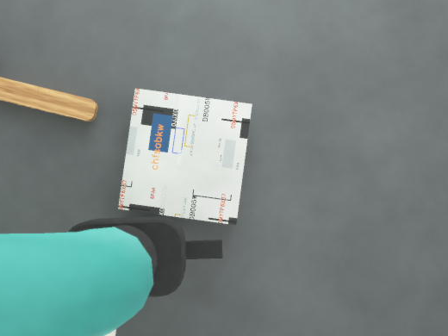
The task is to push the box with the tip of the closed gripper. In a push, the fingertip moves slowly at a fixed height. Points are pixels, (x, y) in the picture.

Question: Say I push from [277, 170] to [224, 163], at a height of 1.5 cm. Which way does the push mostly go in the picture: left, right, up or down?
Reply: left

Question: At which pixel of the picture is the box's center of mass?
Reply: [186, 157]

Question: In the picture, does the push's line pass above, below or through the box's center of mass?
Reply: Through it

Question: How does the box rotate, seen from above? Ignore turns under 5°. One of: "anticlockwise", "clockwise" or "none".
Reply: none
